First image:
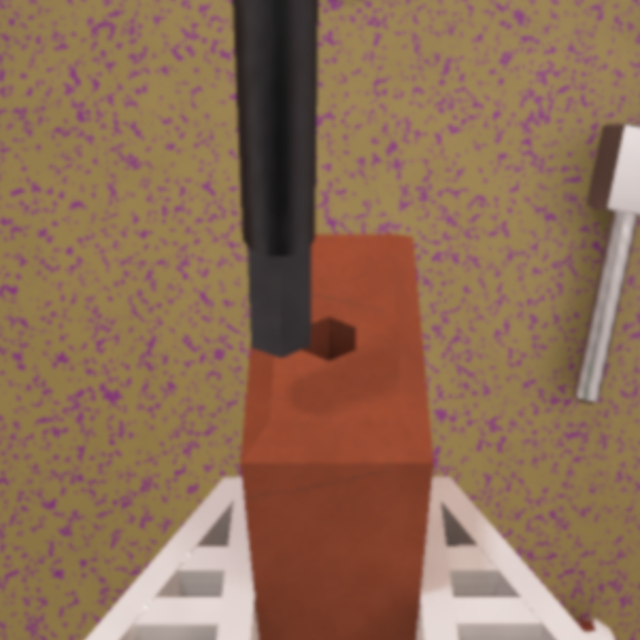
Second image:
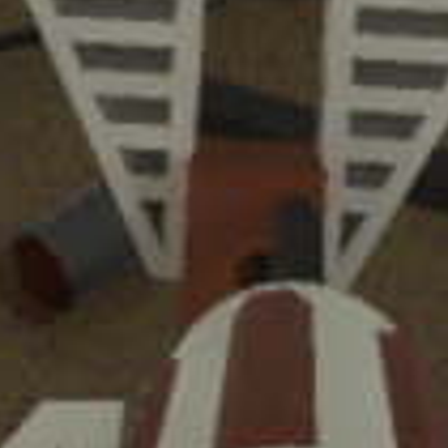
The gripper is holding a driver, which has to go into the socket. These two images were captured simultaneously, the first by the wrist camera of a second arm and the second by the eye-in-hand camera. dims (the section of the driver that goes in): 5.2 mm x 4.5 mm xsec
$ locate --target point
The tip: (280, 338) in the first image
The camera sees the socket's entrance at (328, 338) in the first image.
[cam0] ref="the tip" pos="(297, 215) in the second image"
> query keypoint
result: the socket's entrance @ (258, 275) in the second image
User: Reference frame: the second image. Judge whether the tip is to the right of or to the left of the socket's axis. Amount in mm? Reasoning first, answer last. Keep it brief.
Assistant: Tip at (297, 215), socket at (258, 275)
Gap along the axis ≈ 7.8 mm
Pushed straight in, it lands at (295, 209)
Its miss has a component of 37.0 px right
Scale that way ≈ 9.02 px/mm
Offset = 37.0 / 9.02 = 4.1 mm
Answer: 4.1 mm right

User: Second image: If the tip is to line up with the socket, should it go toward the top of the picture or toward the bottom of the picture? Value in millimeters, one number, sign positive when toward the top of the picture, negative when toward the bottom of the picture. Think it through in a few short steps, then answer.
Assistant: Tip at (297, 215), socket at (258, 275)
Gap along the axis ≈ 7.8 mm
Pushed straight in, it lands at (295, 209)
Its miss has a component of 66.0 px toward the top of the picture
Scale that way ≈ 9.04 px/mm
Offset = 66.0 / 9.04 = 7.3 mm
Answer: -7.3

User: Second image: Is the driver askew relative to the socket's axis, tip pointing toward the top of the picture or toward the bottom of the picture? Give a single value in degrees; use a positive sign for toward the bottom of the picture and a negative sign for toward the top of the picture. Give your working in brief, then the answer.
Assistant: Tip at (297, 215)
50 mm back along its center line: (295, 307)
If it were straight, that would be at (313, 271)
The difference has a component of 36.1 px toward the bottom of the picture
At about 12.12 px/mm, that's 36.1 / 12.12 = 3.0 mm
Its rear end leans asin(3.0 / 50) = 3° that way, so its tip points toward the top of the picture
Answer: -3
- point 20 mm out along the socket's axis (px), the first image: (327, 152)
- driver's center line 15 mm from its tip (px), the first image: (278, 175)
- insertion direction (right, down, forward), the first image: [0.01, 0.75, 0.66]
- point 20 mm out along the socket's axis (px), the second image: (259, 299)
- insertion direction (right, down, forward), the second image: [0.01, 0.02, 1.00]
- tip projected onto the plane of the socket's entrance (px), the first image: (284, 404)
